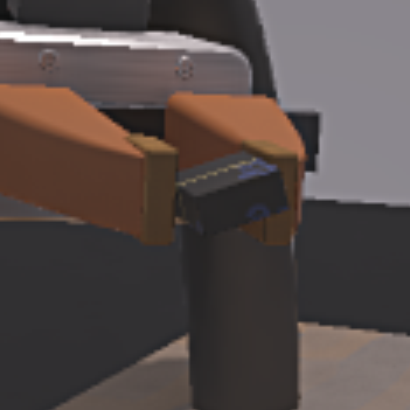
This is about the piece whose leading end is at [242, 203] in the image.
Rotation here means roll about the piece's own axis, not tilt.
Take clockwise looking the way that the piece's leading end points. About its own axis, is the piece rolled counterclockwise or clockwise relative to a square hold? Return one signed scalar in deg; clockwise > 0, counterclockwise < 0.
19

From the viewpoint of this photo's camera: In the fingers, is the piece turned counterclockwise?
yes

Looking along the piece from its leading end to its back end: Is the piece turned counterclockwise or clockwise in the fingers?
counterclockwise
